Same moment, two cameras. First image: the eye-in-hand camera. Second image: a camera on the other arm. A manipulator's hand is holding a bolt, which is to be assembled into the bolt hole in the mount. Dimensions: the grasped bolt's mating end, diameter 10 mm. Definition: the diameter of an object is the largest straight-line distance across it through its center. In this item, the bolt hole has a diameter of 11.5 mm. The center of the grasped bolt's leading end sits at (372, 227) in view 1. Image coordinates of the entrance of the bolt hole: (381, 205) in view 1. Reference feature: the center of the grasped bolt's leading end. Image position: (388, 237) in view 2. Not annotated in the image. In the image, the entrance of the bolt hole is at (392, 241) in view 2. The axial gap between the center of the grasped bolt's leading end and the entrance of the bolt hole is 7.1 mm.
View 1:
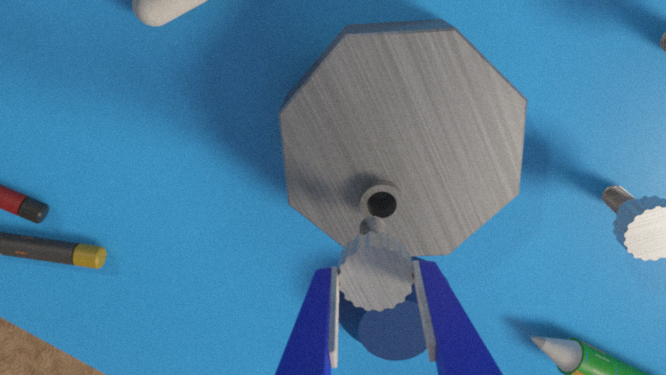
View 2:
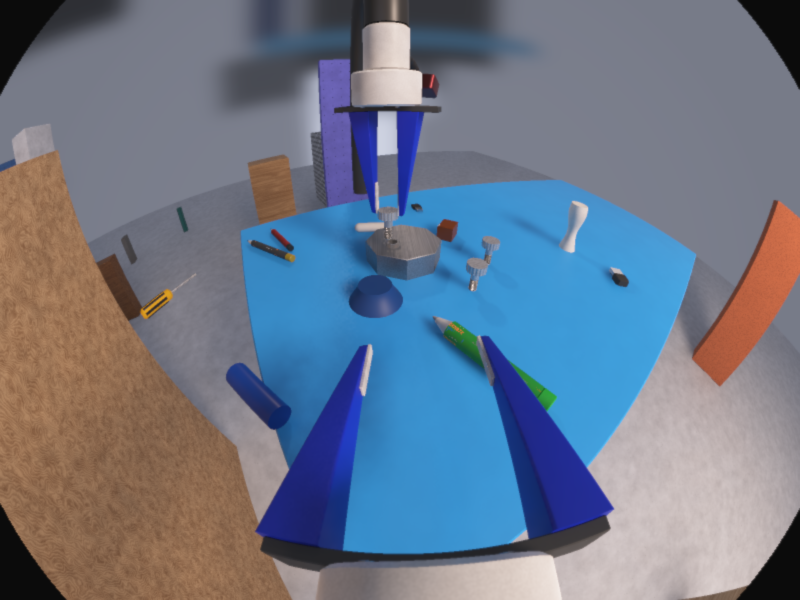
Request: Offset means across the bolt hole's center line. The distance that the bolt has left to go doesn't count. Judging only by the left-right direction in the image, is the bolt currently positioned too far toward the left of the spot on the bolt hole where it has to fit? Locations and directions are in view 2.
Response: Yes
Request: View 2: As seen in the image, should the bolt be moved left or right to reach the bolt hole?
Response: Right
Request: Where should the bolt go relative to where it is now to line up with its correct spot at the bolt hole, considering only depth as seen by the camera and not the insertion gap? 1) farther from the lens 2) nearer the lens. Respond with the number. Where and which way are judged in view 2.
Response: 1
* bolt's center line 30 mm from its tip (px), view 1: (375, 269)
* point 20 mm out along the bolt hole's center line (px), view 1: (385, 230)
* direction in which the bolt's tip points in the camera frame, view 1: [0.04, -0.39, 0.92]
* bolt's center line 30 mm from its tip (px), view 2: (388, 214)
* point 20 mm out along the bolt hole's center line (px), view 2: (393, 226)
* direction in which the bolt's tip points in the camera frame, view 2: [-0.01, 0.79, 0.61]
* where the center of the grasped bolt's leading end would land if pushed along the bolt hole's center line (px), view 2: (388, 243)
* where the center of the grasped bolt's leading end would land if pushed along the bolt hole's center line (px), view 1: (371, 218)
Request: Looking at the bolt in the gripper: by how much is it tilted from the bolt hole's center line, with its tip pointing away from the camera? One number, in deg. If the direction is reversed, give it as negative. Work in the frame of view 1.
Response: 1
